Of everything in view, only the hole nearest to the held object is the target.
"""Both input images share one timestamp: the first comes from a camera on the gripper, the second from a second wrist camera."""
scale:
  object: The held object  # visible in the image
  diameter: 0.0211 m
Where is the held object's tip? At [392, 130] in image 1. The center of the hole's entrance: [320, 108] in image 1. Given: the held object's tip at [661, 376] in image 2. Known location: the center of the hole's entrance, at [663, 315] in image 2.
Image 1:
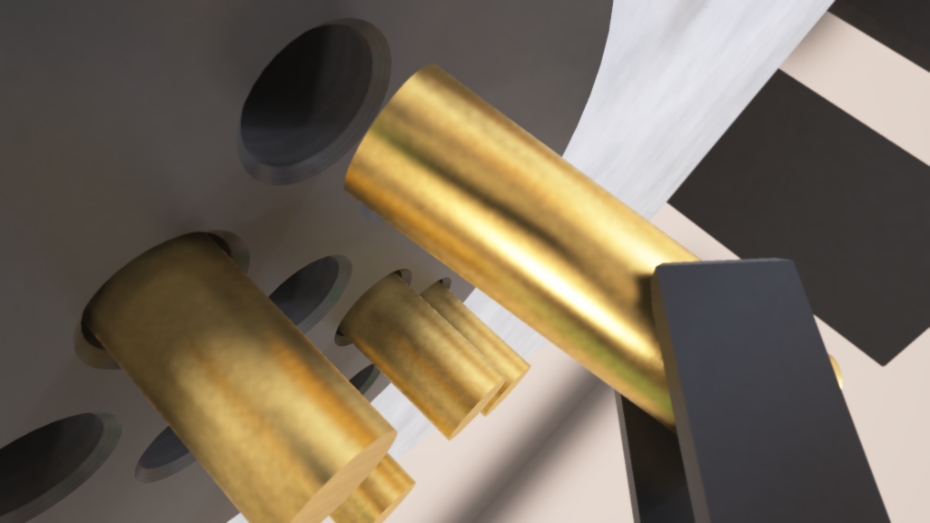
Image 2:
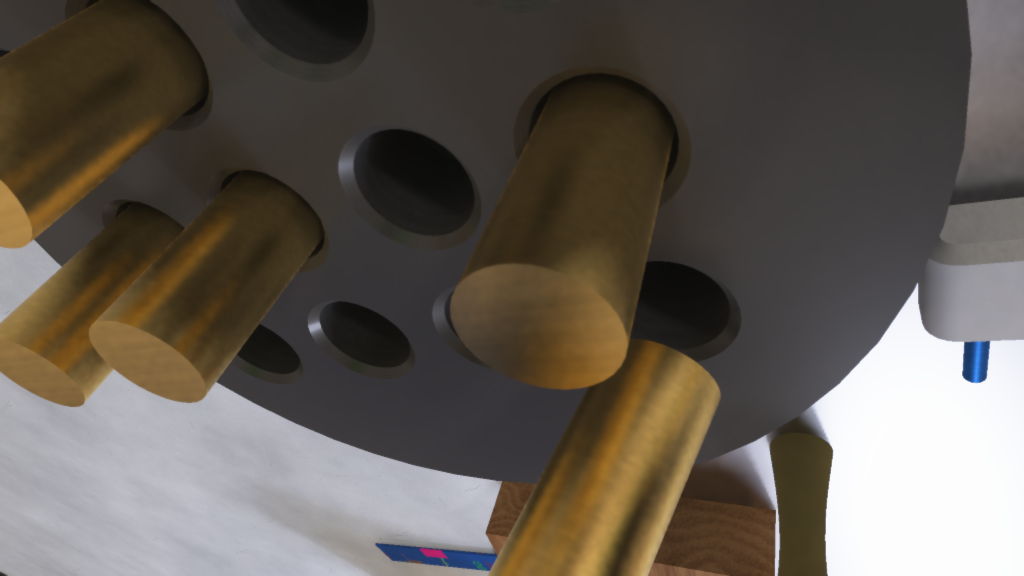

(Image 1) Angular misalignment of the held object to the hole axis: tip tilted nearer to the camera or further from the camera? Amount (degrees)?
Nearer, 15.9 deg
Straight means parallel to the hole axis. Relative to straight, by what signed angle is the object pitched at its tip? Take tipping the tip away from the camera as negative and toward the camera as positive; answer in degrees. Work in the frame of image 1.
+15.9°
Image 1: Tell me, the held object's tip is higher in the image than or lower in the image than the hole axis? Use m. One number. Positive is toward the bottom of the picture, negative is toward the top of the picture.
-0.004
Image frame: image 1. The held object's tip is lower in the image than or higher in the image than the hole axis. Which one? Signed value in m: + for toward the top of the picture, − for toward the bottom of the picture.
+0.004
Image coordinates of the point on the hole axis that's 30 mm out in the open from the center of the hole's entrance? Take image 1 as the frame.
[472, 241]
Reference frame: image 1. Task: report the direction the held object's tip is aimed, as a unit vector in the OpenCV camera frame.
[-0.81, -0.59, 0.00]
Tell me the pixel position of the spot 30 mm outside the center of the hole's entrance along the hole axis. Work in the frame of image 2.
[638, 454]
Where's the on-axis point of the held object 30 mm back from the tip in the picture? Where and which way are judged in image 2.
[589, 529]
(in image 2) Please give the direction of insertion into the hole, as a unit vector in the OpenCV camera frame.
[0.28, -0.69, 0.67]
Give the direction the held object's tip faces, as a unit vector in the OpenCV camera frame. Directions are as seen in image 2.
[0.49, -0.73, 0.47]
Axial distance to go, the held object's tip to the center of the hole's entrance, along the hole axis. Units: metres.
0.011 m
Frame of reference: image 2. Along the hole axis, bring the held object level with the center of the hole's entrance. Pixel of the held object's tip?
[669, 331]
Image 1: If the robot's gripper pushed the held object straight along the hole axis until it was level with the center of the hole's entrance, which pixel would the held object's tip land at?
[338, 84]
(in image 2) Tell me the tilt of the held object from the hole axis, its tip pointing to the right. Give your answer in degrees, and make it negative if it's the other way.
+13.6
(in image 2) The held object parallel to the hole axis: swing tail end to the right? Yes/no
Yes
